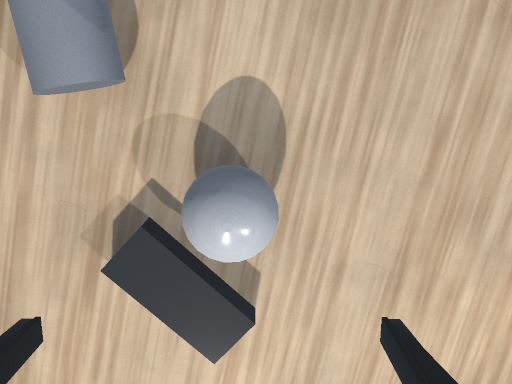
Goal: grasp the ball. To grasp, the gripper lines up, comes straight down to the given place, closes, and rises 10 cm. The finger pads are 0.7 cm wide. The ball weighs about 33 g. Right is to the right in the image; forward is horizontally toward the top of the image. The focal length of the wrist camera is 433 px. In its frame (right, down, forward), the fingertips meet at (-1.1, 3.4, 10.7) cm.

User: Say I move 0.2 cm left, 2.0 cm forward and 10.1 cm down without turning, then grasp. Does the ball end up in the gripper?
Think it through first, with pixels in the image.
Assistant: Open fingertips: (137, 178) and (316, 178)
Their height above the table: 3.1 cm
Way in: clear.
The fingers overlap it by 1.0 cm from their tips.
They meet a corner or a slope.
That's too steep for friction to hold.
Answer: No

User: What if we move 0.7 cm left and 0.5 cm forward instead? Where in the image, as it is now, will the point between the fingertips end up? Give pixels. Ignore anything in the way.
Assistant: (182, 308)

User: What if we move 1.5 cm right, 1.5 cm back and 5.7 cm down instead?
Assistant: (266, 288)

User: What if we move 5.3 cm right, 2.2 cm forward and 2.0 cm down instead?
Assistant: (405, 221)

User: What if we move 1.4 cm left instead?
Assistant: (154, 328)

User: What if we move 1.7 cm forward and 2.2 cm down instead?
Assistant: (217, 237)

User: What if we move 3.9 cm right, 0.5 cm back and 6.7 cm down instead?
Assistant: (326, 253)
